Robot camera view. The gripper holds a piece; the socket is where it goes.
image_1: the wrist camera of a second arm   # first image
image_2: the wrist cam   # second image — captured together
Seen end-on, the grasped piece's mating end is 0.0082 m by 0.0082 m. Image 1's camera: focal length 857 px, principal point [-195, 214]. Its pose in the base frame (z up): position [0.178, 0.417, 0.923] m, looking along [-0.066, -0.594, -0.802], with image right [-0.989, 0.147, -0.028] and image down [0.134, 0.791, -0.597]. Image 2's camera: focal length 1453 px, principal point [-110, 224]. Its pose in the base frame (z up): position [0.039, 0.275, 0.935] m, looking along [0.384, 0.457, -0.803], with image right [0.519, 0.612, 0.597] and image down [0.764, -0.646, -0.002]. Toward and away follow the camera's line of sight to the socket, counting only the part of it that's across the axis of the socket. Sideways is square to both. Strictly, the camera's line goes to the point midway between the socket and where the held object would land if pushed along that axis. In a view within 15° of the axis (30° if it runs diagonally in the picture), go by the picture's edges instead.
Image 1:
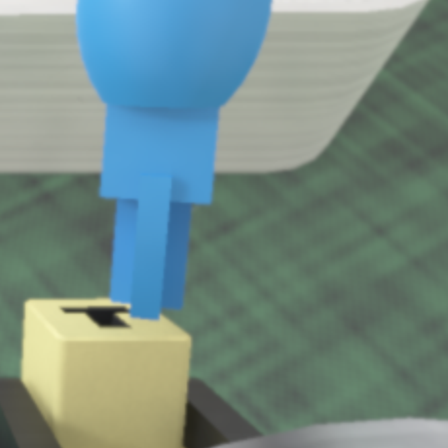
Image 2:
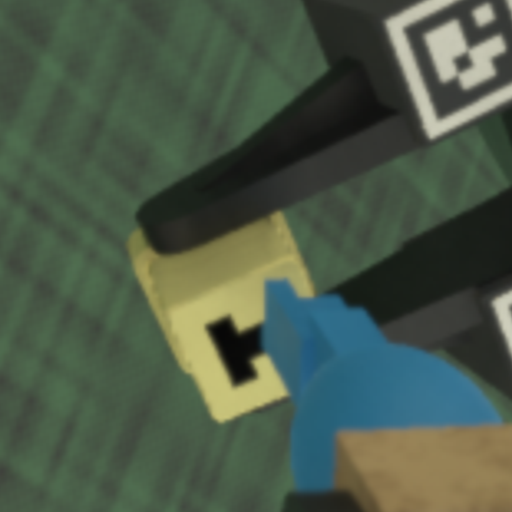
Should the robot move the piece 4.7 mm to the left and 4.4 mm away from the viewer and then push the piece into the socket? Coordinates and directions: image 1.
Not yet. Twist the piece 23 degrees anticlockwise, as seen from its back end. Then make that move, and slide it straight in.
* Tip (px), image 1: [145, 309]
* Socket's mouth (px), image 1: [103, 316]
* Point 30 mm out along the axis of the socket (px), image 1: [119, 77]
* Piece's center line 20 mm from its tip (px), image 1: [158, 143]
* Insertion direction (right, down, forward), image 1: [0.00, 0.98, 0.19]
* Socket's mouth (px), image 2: [255, 341]
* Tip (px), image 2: [299, 310]
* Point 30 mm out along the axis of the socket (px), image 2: [320, 472]
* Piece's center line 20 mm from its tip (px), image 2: [350, 389]
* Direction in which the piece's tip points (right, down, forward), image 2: [0.02, -0.33, 0.94]
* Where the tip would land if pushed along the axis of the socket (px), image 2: [294, 300]
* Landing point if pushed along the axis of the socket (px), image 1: [143, 331]
